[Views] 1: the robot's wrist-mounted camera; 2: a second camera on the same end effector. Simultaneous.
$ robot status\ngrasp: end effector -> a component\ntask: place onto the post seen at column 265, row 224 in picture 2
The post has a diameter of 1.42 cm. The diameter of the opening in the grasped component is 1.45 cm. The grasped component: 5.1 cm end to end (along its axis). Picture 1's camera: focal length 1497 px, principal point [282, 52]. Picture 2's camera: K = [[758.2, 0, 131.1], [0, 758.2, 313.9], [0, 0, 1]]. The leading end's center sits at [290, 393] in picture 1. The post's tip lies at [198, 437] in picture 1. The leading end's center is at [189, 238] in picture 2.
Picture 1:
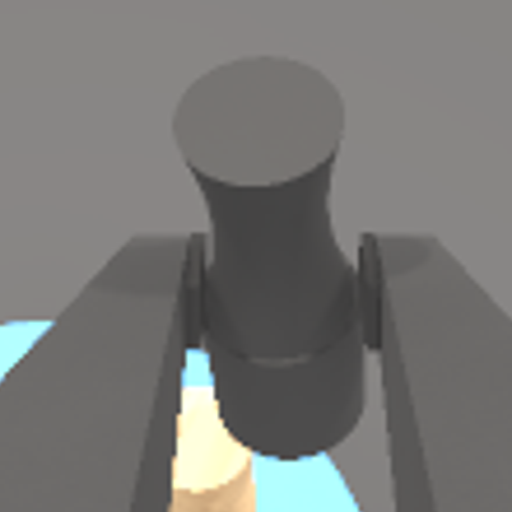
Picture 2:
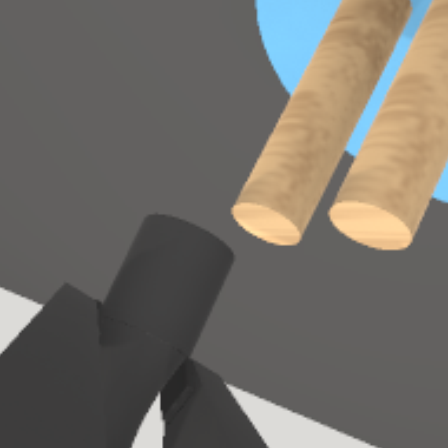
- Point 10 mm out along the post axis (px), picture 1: [194, 400]
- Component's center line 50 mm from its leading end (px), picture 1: [259, 125]
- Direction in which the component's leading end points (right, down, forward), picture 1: [0.07, 0.69, 0.72]
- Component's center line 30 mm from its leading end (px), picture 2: [121, 384]
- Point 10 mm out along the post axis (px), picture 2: [243, 268]
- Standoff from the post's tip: 10.6 mm
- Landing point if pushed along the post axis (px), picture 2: [214, 192]
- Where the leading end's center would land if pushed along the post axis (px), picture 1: [290, 433]
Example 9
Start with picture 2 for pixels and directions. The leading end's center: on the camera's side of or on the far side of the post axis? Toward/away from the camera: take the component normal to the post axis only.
Camera's side
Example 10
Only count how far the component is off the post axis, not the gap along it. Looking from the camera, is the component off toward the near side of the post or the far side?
Near side
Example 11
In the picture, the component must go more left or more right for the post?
More right
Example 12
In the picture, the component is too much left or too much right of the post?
Too much left
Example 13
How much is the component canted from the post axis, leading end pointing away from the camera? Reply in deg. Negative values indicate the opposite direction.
-4.2
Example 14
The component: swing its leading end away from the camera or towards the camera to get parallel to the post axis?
Away
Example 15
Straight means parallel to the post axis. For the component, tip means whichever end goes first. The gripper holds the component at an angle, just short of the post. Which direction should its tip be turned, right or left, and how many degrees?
Right, 2.7 degrees
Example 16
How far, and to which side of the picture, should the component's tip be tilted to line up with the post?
2.7° to the right
